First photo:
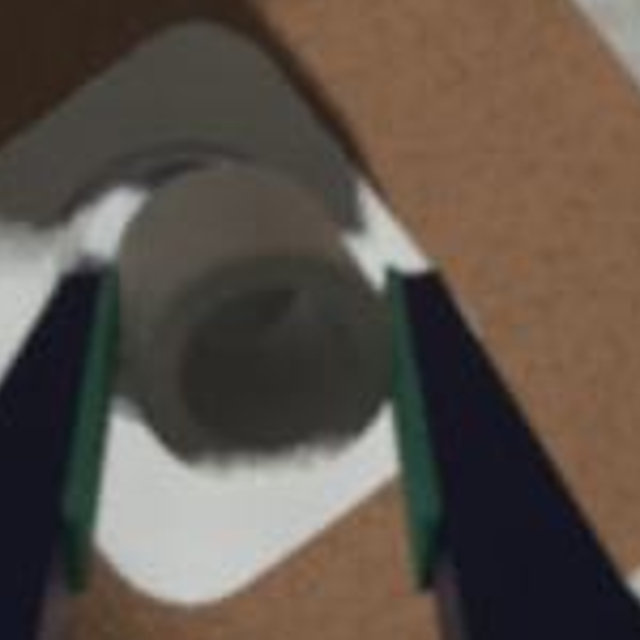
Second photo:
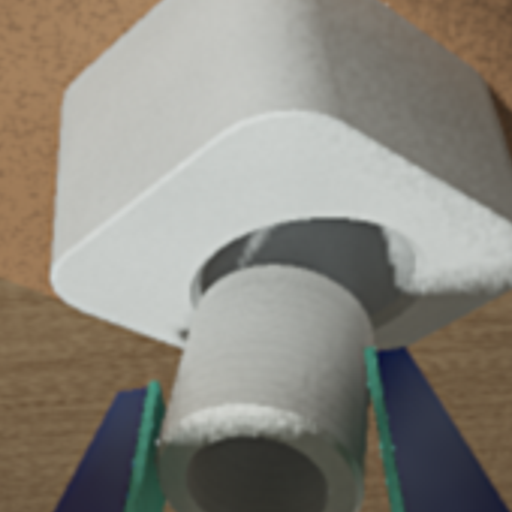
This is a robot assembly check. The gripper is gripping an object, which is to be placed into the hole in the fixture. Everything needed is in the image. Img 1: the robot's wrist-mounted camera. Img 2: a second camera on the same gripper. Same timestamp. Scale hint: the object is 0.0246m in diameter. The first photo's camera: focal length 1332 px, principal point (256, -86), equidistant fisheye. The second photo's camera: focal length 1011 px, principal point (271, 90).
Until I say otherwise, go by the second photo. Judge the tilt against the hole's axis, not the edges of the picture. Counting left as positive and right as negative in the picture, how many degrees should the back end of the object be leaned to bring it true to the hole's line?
-11.1°
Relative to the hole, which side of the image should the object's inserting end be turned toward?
Left
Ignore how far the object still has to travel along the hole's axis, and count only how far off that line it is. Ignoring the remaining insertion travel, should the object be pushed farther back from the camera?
No.
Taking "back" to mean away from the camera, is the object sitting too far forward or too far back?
too far back
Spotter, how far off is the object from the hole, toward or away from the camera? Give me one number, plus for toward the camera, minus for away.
-2.4 mm
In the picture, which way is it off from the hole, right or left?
left
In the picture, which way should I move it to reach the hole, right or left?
right
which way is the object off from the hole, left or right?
left
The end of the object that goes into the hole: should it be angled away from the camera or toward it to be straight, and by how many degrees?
Toward the camera, 18.6°
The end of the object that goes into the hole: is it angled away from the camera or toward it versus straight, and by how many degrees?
Away from the camera, 18.6°
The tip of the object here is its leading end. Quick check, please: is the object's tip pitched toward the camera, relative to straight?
No
